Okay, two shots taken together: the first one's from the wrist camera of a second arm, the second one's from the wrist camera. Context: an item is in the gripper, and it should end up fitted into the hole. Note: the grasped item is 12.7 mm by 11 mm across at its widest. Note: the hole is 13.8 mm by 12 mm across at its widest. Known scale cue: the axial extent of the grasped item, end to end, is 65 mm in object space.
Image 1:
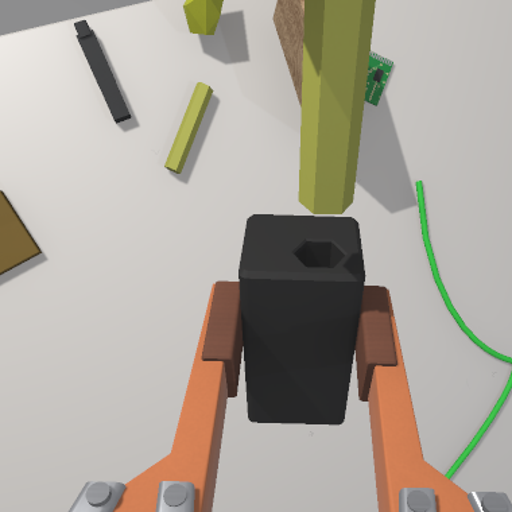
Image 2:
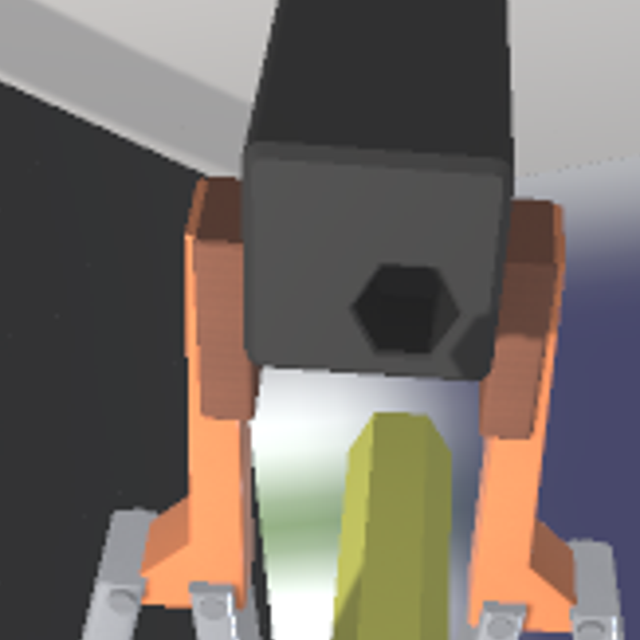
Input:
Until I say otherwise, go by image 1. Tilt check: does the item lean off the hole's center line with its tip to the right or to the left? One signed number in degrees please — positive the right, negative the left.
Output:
0
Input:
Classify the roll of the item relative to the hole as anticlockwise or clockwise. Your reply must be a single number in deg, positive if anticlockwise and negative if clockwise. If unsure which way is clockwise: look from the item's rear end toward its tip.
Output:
2
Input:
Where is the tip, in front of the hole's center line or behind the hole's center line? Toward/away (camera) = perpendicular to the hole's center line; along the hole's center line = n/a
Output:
In front
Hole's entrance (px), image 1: (319, 252)
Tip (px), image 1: (325, 201)
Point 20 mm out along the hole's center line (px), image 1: (324, 184)
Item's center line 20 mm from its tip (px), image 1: (332, 114)
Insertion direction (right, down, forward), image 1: [-0.03, 0.73, 0.68]
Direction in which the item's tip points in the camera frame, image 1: [-0.03, 0.73, 0.68]
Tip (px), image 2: (400, 451)
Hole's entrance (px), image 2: (406, 312)
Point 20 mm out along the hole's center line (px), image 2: (402, 399)
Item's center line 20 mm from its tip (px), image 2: (394, 553)
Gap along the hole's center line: 19.6 mm
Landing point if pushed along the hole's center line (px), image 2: (404, 364)
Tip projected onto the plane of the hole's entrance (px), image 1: (321, 269)
